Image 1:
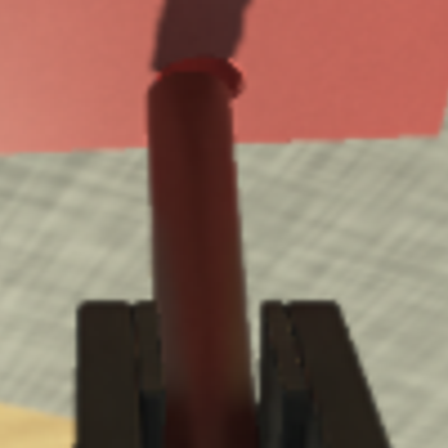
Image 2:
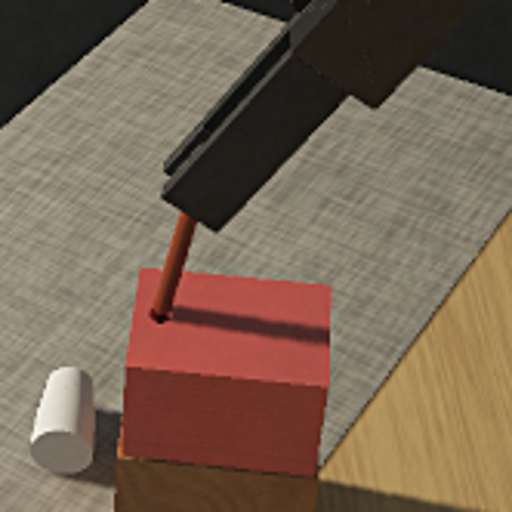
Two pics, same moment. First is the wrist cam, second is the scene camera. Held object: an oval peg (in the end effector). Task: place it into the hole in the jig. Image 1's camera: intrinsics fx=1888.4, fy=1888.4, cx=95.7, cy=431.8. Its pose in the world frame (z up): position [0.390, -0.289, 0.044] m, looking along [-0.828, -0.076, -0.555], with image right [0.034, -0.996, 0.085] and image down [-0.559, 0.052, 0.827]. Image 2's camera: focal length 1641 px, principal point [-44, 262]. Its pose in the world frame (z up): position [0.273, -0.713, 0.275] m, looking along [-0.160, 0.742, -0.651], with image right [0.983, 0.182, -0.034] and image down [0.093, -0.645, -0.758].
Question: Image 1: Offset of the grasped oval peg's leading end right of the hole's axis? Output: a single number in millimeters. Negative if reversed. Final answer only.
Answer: -1.2

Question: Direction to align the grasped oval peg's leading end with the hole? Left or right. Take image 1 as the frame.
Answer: Right

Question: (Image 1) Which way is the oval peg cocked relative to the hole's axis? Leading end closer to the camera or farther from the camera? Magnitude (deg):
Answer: Farther, 11°

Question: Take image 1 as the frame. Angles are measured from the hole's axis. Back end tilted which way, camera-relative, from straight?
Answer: Toward the camera.

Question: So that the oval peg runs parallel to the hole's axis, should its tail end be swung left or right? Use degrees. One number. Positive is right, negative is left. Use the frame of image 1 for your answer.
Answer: +3
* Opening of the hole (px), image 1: [198, 83]
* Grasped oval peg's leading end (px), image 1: [188, 97]
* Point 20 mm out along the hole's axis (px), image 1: [223, 239]
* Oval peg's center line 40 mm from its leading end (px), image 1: [204, 380]
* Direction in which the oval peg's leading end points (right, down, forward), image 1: [0.00, -0.72, 0.70]
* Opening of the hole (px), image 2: [161, 313]
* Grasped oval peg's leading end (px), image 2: [161, 307]
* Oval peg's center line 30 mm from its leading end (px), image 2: [183, 234]
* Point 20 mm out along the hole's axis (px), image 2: [164, 267]
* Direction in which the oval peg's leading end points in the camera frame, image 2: [-0.16, 0.78, 0.60]
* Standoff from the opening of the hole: 1.8 mm
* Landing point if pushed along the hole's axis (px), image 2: [161, 311]
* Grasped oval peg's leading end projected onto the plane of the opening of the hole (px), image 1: [186, 84]

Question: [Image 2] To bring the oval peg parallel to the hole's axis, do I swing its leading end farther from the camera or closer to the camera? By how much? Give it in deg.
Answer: Farther, 5°

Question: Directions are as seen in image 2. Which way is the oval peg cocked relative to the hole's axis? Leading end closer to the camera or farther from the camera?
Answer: Closer
